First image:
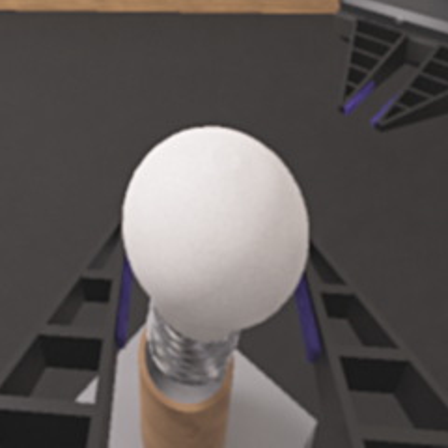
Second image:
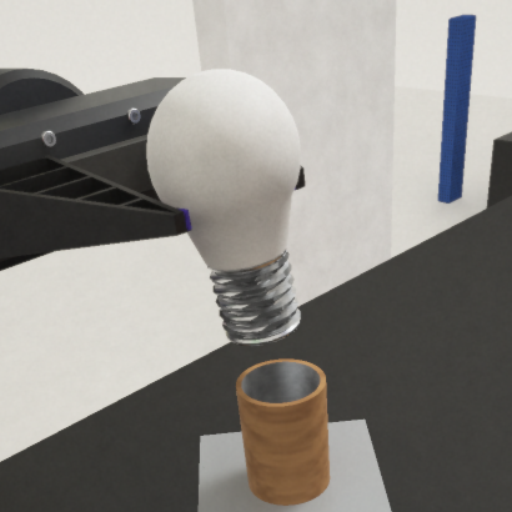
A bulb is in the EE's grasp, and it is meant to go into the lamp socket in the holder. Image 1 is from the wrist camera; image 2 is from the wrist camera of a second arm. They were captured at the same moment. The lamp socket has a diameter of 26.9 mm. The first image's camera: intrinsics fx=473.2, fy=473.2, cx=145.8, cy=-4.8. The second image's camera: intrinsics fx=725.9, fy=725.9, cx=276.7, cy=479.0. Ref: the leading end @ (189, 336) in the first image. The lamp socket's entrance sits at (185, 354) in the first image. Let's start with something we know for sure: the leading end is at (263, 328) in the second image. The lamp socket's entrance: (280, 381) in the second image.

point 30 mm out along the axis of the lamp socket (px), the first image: (188, 292)
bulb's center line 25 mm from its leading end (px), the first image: (199, 289)
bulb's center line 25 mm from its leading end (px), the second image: (246, 254)
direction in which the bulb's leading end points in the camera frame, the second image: [0.19, 0.77, 0.61]
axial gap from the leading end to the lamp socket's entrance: 18.5 mm
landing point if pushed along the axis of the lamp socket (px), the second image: (268, 377)
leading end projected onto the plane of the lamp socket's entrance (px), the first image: (188, 373)
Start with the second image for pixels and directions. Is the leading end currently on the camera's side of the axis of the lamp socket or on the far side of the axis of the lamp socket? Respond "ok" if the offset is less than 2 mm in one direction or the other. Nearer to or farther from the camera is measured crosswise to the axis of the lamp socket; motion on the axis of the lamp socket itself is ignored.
far side
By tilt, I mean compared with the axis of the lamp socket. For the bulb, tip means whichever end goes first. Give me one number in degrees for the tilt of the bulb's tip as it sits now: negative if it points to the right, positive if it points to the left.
-7°
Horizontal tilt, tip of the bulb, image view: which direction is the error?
Right
